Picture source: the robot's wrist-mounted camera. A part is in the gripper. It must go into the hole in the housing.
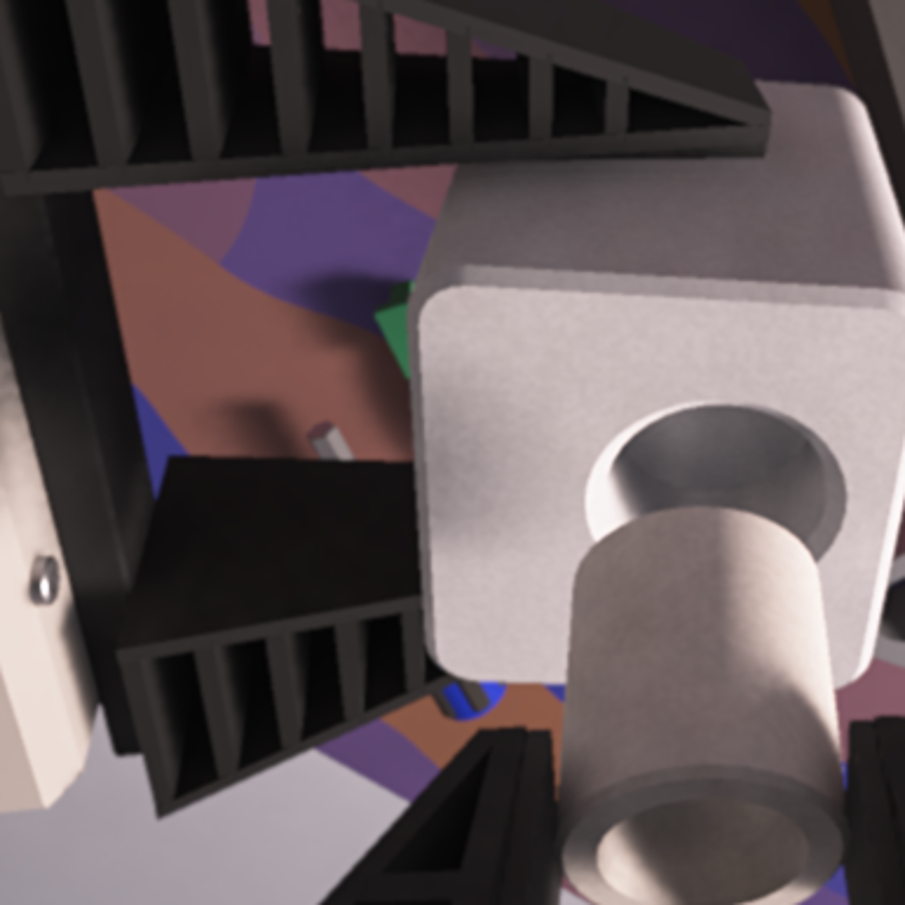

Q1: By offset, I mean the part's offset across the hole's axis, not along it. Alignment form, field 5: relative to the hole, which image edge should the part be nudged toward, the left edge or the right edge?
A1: Right edge
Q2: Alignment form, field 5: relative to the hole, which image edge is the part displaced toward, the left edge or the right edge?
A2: Left edge
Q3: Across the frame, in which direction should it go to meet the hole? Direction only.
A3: right
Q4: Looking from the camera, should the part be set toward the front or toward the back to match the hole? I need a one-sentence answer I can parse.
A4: It should be set toward the back.
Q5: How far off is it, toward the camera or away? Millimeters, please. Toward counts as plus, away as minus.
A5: +1 mm
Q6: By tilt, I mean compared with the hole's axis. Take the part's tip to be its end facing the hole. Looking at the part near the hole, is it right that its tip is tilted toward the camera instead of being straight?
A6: Yes
